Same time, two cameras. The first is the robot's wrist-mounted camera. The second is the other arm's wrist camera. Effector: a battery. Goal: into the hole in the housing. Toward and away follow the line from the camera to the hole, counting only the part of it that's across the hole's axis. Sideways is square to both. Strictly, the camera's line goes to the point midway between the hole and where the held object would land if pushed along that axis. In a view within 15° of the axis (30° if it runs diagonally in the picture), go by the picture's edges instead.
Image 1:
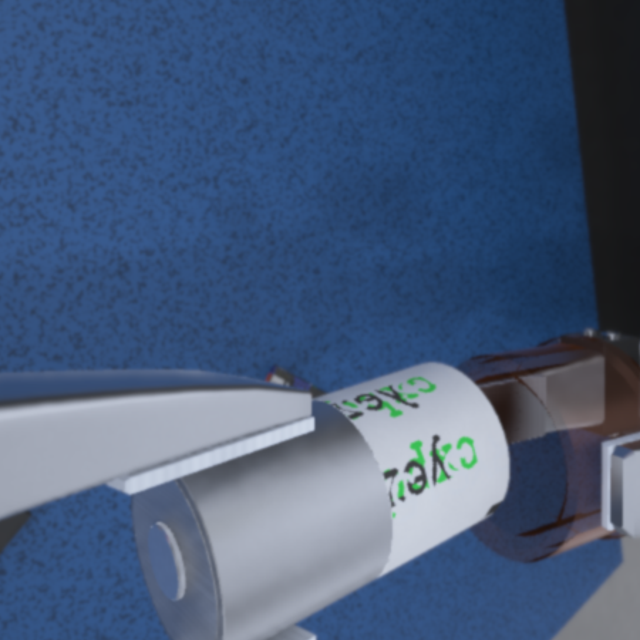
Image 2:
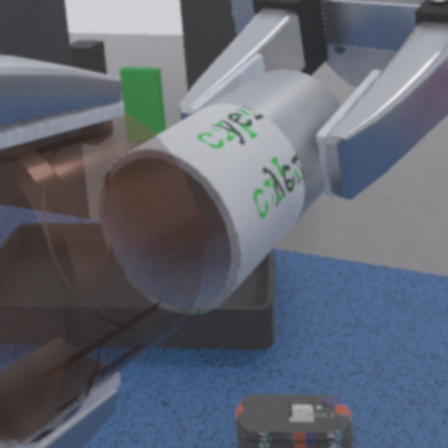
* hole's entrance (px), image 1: [498, 455]
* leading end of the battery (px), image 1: [447, 440]
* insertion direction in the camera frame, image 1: [0.84, -0.02, 0.55]
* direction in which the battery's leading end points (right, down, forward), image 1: [0.77, -0.12, 0.63]
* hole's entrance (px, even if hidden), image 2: [110, 223]
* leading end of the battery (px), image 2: [163, 232]
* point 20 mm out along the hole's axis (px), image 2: [178, 193]
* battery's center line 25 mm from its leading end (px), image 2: [226, 181]
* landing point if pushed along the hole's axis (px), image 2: [126, 251]
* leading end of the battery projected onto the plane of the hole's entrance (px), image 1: [485, 431]
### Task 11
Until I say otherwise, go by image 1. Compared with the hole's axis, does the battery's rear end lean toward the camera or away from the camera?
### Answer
toward
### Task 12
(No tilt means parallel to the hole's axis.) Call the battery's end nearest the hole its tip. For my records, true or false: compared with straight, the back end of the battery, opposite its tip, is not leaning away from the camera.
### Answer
True
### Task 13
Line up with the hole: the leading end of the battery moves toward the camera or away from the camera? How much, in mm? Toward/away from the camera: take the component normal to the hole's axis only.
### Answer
2.0 mm toward
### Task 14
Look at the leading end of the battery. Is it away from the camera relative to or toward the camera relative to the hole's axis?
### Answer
away
